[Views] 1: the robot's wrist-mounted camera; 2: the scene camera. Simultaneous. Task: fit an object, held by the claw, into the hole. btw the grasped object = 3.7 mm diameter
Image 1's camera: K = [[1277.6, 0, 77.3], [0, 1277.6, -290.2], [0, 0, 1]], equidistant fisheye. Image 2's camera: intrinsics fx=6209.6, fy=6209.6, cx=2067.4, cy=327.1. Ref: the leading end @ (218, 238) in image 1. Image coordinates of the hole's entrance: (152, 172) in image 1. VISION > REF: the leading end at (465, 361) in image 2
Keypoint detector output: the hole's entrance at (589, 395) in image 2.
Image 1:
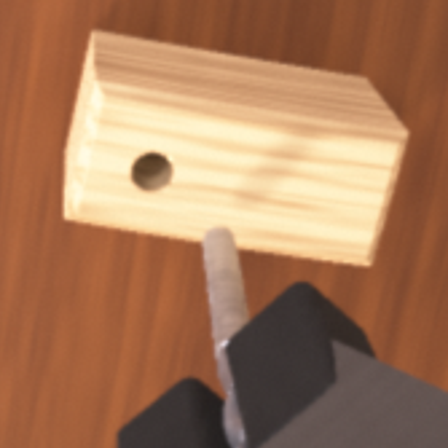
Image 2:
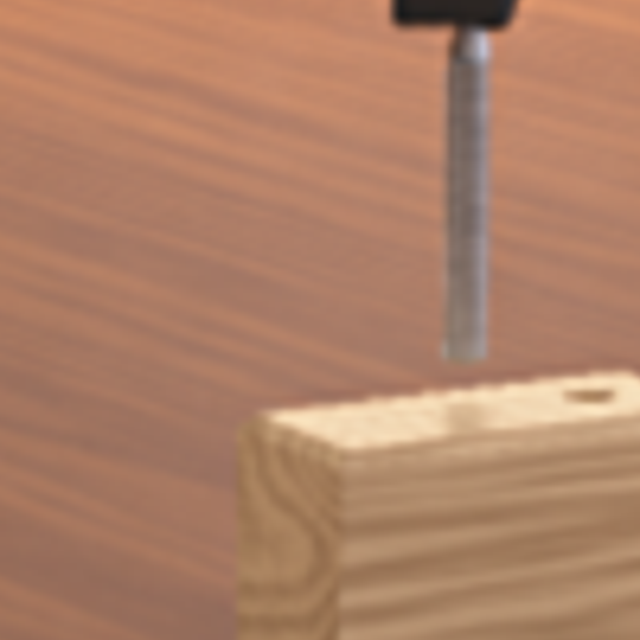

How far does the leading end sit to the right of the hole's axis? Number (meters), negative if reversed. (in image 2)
-0.010
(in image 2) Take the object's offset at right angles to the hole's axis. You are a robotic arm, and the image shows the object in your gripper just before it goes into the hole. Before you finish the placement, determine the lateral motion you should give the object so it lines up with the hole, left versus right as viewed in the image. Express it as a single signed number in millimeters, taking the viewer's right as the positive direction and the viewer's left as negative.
+10 mm
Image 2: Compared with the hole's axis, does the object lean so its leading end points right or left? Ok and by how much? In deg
0 deg
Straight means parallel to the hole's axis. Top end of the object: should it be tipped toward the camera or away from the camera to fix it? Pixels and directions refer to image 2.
toward
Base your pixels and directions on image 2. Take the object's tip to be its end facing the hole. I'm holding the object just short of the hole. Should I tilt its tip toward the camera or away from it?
Away from the camera.
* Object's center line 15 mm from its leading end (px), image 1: (227, 301)
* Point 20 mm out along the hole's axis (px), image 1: (164, 242)
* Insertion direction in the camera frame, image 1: [0.00, 0.00, 1.00]
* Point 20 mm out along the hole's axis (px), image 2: (592, 167)
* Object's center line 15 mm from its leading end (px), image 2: (467, 187)
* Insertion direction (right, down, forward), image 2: [-0.06, 0.98, 0.20]
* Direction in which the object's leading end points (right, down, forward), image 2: [-0.05, 0.99, 0.14]
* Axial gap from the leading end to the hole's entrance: 0.003 m
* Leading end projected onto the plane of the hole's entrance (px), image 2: (464, 393)
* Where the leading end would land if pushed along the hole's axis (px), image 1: (215, 229)
